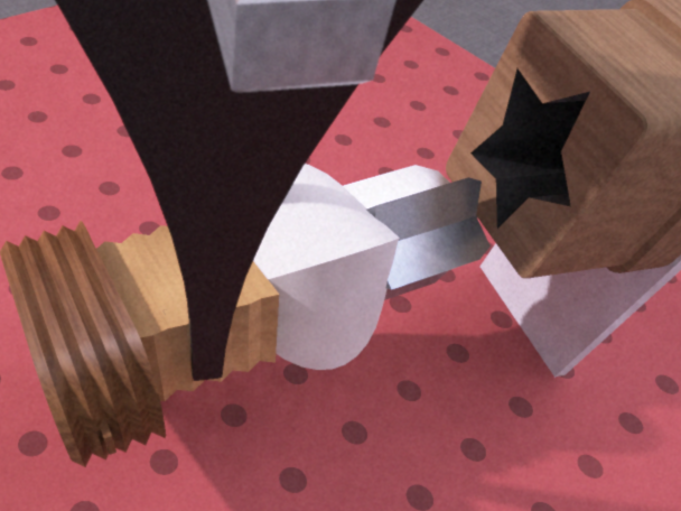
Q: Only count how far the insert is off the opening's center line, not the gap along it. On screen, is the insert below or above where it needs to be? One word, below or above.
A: below
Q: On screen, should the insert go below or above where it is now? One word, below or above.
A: above
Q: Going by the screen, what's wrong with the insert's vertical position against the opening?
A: It's low
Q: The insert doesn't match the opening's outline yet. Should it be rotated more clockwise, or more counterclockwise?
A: It should be rotated more clockwise.
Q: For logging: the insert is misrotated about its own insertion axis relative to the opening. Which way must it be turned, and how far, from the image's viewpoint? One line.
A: clockwise 10 degrees
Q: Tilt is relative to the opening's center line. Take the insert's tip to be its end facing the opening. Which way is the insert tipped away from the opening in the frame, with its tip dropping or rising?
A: rising
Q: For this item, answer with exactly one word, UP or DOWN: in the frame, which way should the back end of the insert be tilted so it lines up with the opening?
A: UP
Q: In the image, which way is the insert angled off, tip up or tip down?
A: Tip up
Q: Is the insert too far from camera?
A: Yes
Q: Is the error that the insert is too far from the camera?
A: Yes
